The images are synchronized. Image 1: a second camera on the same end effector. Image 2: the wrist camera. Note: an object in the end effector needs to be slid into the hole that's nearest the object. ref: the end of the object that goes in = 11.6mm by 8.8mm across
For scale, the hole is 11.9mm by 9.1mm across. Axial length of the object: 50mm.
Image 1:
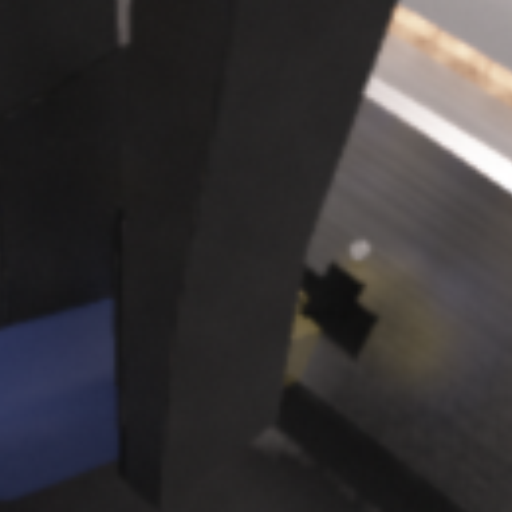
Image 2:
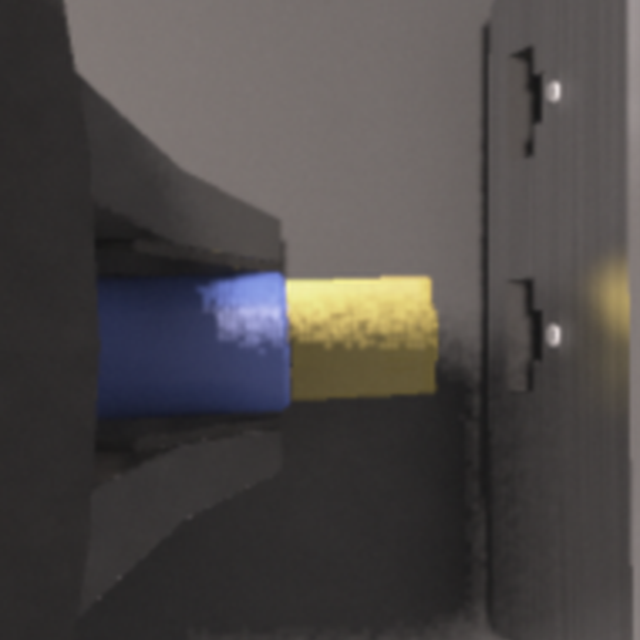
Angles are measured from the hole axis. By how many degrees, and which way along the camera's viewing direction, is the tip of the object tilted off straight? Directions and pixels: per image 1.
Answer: 4° toward the camera
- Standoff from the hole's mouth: 10.0 mm
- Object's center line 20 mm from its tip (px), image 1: (153, 363)
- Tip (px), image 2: (427, 334)
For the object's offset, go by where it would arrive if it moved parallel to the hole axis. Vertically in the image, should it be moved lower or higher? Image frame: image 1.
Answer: Higher
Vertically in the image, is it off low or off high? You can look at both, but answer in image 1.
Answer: Low
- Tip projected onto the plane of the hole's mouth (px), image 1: (320, 322)
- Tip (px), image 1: (272, 325)
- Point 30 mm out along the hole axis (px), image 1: (166, 322)
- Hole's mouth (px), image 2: (519, 335)
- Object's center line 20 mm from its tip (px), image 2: (234, 343)
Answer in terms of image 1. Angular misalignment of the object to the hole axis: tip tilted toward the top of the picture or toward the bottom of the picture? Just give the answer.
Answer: Up
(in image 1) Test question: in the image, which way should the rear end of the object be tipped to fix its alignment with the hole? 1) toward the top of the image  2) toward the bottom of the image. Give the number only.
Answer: 1
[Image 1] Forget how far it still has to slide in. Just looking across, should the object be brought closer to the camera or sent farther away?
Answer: closer
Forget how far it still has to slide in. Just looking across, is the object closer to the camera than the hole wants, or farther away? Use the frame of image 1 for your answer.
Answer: farther away
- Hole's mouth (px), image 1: (326, 314)
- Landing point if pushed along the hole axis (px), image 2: (515, 334)
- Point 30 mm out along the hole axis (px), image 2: (241, 337)
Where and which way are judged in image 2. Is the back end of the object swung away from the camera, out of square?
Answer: Yes
